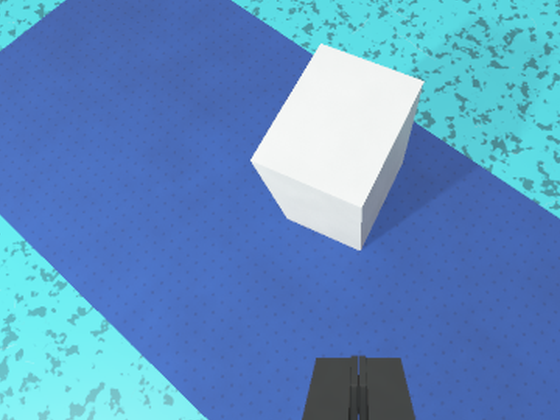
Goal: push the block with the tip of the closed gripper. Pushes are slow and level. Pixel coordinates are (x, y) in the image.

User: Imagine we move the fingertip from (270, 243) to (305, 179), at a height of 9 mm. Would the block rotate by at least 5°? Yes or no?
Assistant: Yes
